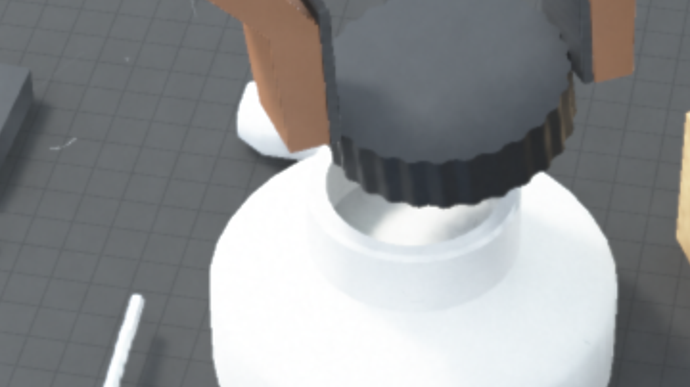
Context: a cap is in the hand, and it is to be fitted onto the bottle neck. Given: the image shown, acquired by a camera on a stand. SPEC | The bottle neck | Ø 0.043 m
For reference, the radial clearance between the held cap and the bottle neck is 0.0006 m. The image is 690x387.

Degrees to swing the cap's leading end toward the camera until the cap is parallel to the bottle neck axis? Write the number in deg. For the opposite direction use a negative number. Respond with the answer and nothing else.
2

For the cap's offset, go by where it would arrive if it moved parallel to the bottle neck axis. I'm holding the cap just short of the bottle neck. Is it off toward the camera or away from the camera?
It's off away from the camera.

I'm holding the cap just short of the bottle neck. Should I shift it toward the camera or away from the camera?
I should shift it toward the camera.

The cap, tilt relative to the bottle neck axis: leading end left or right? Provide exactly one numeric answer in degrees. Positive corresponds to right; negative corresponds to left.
6
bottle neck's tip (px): (413, 182)
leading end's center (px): (449, 117)
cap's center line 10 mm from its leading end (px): (444, 80)
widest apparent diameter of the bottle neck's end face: 208 px
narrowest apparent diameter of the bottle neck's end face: 142 px
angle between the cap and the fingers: 15°
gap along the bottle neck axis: 15 mm
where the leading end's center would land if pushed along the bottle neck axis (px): (448, 175)
